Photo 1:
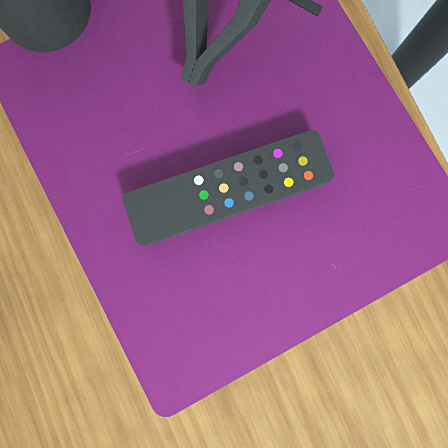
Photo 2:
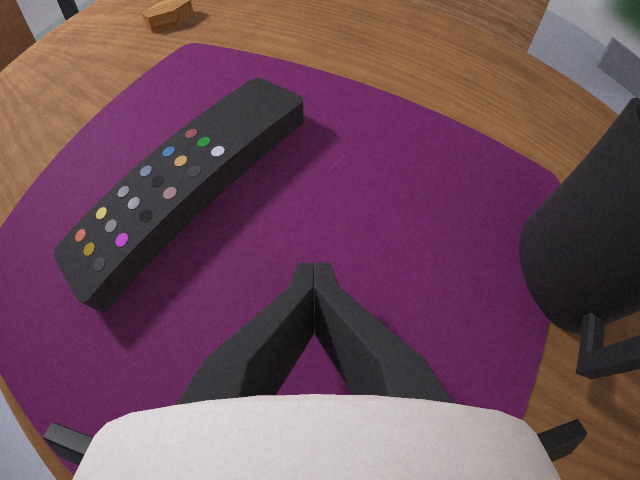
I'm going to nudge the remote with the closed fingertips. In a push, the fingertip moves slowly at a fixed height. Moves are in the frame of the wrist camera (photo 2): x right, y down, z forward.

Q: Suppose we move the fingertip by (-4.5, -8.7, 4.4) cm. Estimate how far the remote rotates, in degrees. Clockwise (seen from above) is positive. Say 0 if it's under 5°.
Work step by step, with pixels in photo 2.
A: The push goes from (314, 286) to (237, 120).
In photo 2, it goes mostly up.
The center of mass is at (180, 176).
The push's line passes right of the center of mass.
Pushing up, right of the center of mass, turns it counterclockwise.
Answer: -21

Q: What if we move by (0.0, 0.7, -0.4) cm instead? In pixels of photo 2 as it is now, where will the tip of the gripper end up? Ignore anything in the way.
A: (313, 306)

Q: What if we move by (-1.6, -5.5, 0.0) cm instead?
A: (275, 150)

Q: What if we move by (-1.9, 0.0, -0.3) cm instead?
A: (264, 287)

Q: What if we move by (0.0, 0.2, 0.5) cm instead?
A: (314, 289)

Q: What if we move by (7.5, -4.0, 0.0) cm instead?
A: (486, 191)
